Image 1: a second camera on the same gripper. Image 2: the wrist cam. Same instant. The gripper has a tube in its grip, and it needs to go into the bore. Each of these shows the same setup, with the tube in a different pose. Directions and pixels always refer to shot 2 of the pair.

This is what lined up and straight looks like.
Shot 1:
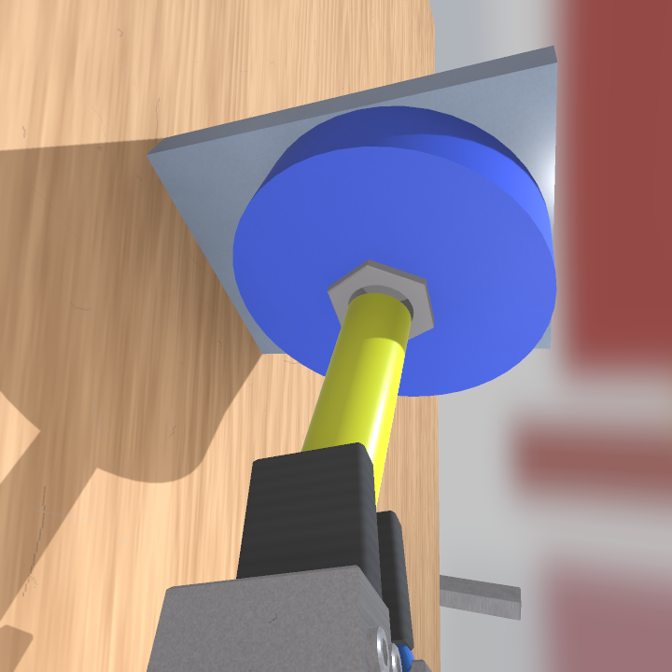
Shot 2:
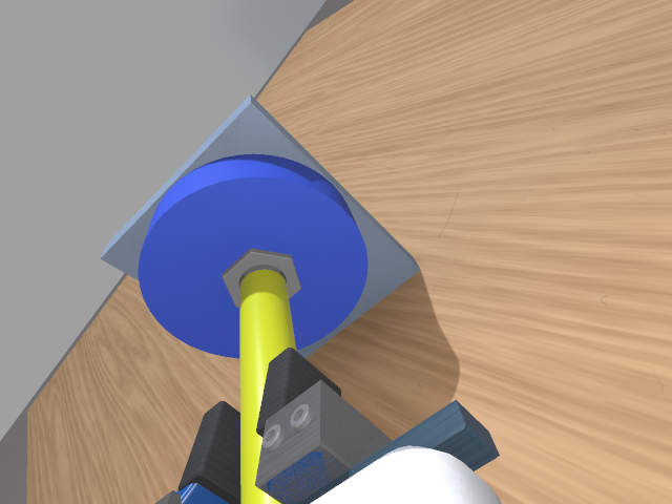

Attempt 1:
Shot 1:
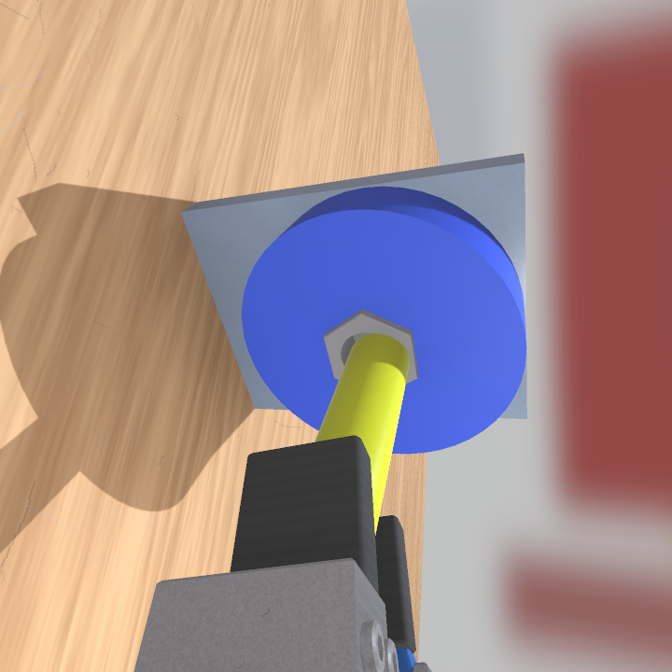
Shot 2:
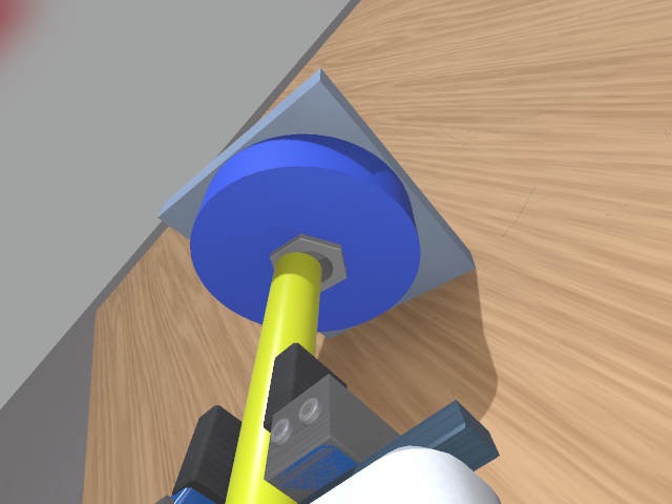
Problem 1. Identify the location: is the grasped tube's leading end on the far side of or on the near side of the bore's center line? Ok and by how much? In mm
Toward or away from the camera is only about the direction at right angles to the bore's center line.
near side, 2 mm
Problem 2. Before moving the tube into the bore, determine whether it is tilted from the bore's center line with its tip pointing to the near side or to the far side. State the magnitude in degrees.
far side, 2 degrees
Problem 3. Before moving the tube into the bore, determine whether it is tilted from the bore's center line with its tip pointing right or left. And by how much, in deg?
right, 2 degrees
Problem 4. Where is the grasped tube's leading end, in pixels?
(298, 270)
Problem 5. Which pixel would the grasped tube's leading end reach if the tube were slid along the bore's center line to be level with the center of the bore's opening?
(298, 264)

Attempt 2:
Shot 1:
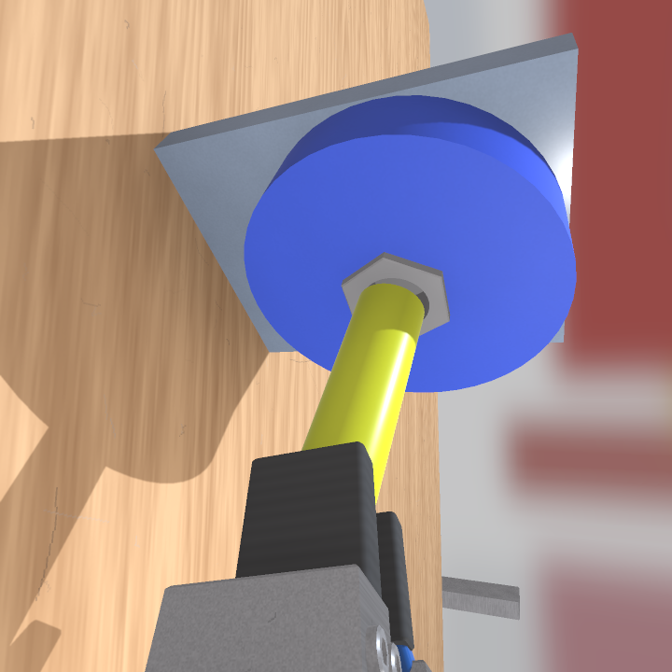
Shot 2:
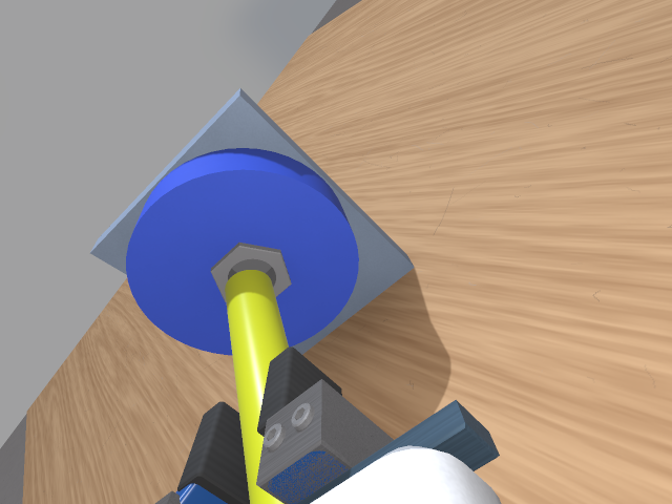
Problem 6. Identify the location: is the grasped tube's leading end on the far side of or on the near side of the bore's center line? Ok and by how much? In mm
far side, 2 mm
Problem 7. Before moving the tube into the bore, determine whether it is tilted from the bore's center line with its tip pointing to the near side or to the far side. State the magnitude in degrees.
near side, 2 degrees
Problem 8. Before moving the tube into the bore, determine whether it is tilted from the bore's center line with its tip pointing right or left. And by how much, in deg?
left, 6 degrees
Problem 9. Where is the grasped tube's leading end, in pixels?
(248, 288)
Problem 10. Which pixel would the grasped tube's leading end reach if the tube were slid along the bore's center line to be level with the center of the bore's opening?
(248, 282)

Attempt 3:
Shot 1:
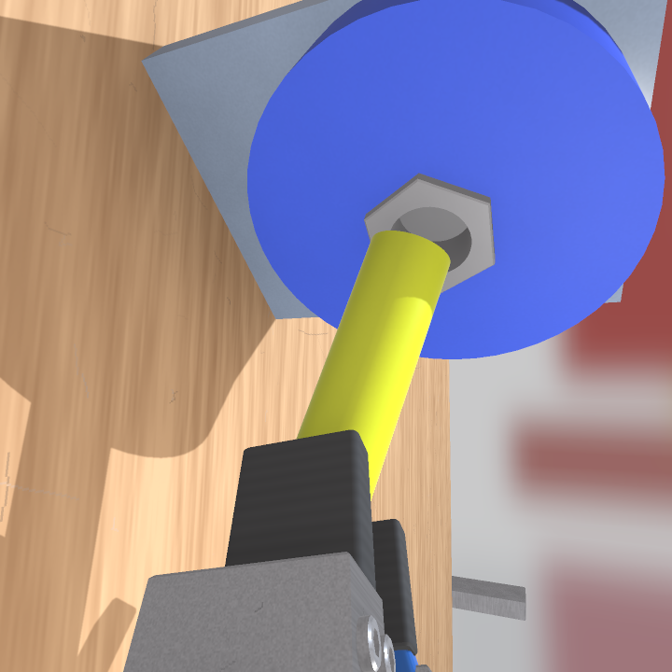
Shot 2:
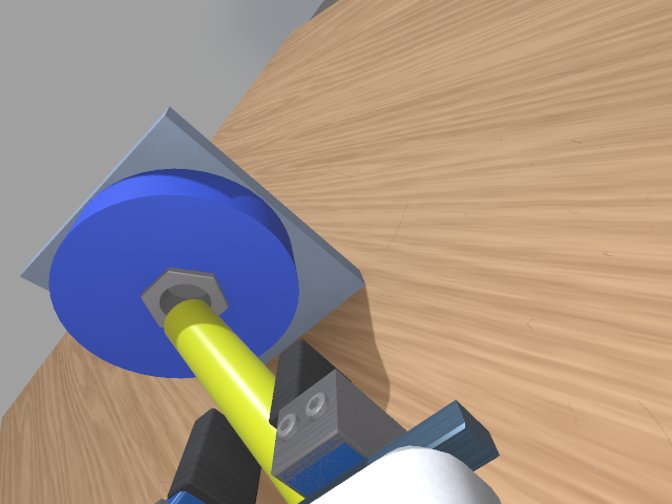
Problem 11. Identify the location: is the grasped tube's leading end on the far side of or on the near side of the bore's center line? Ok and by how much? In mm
far side, 4 mm
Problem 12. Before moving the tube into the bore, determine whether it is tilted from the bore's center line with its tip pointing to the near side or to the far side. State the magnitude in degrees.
far side, 13 degrees
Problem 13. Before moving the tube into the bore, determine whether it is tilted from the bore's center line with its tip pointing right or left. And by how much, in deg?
left, 27 degrees
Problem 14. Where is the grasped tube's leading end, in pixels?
(188, 320)
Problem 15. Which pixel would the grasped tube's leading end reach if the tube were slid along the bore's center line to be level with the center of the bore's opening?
(189, 310)

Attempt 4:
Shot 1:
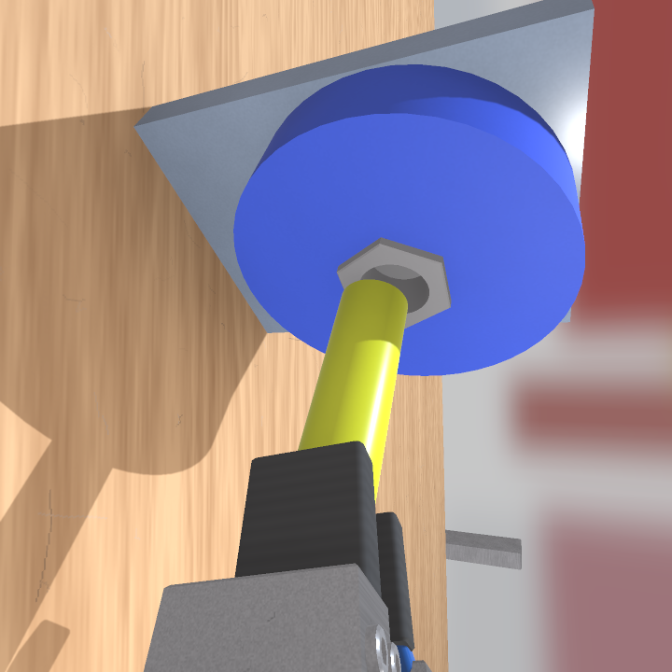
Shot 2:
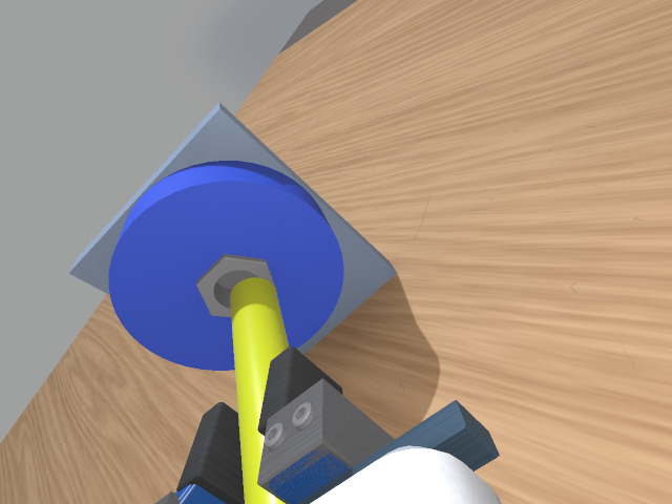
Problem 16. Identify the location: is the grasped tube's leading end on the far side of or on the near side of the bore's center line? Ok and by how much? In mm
far side, 3 mm
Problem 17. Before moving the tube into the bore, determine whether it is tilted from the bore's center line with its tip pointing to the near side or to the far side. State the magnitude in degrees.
0 degrees
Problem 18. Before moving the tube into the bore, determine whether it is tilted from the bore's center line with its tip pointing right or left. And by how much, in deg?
0 degrees
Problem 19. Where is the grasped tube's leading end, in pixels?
(253, 296)
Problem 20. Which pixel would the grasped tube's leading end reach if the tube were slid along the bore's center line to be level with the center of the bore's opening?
(253, 293)
